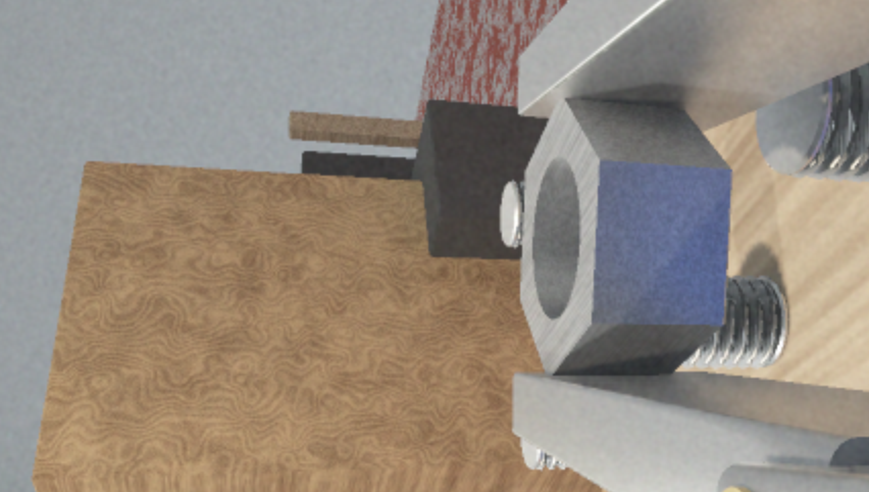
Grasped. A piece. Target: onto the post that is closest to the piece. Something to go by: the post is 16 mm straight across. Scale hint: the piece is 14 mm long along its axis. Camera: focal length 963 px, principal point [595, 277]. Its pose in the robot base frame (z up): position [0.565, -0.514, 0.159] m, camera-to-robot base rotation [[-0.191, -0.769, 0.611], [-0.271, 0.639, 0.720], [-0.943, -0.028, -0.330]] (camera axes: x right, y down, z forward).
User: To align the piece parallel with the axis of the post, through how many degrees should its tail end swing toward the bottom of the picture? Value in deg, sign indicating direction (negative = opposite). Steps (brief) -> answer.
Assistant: Leading end at [675, 243]
10 mm back along its center line: [587, 239]
If it were straight, that would be at [587, 239]
The difference has a component of 0.0 px toward the top of the picture
At about 9.58 px/mm, that's 0.0 / 9.58 = 0.0 mm
Its tail end leans asin(0.0 / 10) = 0° that way
Answer: 0
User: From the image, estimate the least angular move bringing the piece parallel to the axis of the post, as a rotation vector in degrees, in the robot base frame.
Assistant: [0, 0, 0]
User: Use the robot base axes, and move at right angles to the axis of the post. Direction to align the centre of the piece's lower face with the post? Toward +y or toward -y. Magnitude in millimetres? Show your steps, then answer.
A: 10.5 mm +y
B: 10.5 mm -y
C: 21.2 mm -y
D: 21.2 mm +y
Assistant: Move toward the bottom of the picture ≈ -15.8 mm, along [-0.68, 0.74, 0.00]
Move away from the viewer ≈ 1.8 mm, along [0.74, 0.68, 0.00]
y: -15.8 × 0.74 + 1.8 × 0.68 = -10.5 mm
Answer: B
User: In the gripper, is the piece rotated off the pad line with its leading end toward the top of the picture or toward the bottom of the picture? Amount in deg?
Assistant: 0 degrees
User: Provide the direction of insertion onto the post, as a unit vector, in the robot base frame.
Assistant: [0.00, 0.00, -1.00]
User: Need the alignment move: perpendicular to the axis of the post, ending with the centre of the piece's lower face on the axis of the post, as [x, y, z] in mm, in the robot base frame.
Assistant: [12.0, -10.4, 0.0]
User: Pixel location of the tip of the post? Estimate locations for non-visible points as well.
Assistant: [787, 105]
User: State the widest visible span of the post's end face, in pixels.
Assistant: 132
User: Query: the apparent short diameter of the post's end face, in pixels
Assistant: 65
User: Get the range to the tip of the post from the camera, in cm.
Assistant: 11.2 cm
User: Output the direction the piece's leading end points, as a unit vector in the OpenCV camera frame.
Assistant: [0.94, 0.03, 0.33]
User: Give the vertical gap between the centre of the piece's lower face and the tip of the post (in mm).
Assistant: 13.0
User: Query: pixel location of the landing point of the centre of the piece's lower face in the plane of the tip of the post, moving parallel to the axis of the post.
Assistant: [782, 248]
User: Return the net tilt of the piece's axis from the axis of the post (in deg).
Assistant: 0
